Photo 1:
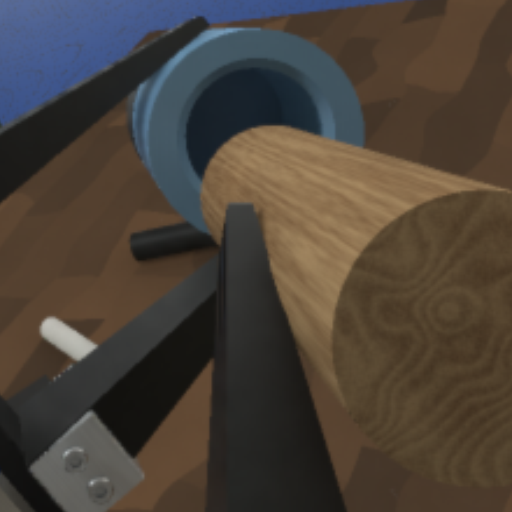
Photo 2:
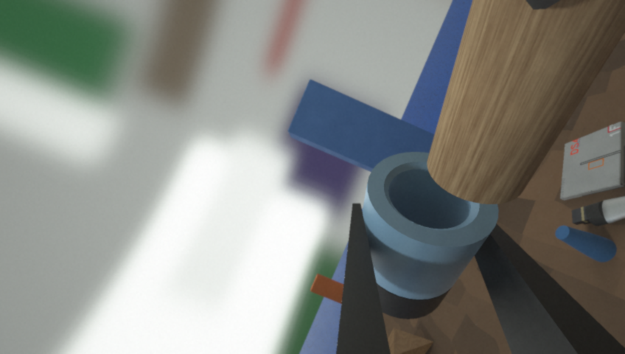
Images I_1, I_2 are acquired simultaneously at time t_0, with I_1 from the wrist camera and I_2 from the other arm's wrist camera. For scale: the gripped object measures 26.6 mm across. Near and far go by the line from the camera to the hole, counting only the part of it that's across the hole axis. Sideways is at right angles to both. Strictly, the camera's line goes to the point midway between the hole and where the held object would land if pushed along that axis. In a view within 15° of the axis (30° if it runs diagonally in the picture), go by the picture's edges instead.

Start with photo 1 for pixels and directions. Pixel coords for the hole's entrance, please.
(256, 137)
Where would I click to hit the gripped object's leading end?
(272, 197)
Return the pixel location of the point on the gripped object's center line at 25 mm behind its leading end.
(305, 219)
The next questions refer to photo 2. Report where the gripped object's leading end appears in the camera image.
(474, 169)
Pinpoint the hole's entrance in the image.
(430, 192)
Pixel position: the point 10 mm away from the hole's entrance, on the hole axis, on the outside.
(438, 171)
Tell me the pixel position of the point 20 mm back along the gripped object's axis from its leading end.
(500, 110)
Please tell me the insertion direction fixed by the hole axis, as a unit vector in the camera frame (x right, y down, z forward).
[-0.01, 0.71, 0.70]
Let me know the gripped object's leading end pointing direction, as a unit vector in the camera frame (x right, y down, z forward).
[0.04, 0.72, 0.70]
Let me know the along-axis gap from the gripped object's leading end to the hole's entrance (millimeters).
16.5
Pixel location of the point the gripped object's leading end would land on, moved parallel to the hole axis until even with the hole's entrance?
(455, 205)
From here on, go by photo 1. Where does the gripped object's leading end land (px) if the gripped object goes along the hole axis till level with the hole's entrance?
(253, 182)
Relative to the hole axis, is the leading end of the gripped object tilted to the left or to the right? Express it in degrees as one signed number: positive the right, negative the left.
+2
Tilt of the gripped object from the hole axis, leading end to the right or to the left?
right
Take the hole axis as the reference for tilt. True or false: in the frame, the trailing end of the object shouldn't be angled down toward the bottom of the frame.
False
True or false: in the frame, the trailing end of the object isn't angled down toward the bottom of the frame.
True
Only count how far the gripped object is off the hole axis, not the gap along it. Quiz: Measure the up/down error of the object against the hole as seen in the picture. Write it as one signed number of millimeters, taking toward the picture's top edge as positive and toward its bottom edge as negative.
-9.1 mm
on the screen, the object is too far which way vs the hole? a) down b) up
a
